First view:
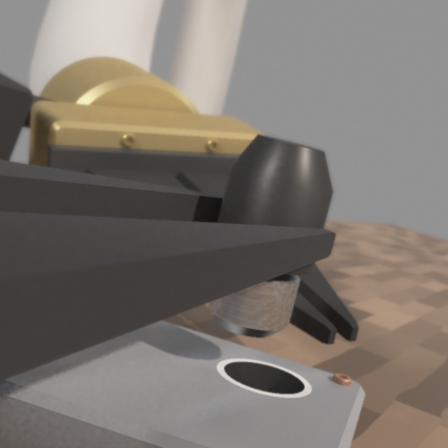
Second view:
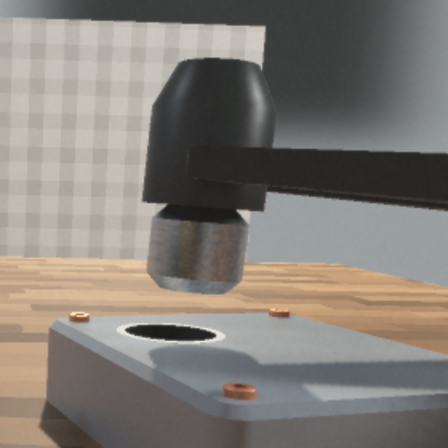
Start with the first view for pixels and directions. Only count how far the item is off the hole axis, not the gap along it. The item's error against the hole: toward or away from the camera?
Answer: Away
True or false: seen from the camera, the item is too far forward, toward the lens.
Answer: False
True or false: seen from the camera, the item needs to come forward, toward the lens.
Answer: True
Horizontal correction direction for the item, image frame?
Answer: right
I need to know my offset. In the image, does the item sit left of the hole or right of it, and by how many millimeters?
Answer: Left of it, 6.1 mm
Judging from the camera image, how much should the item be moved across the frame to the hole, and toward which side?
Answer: 6.1 mm toward the right
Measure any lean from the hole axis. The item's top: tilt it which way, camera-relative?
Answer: Away from the camera.
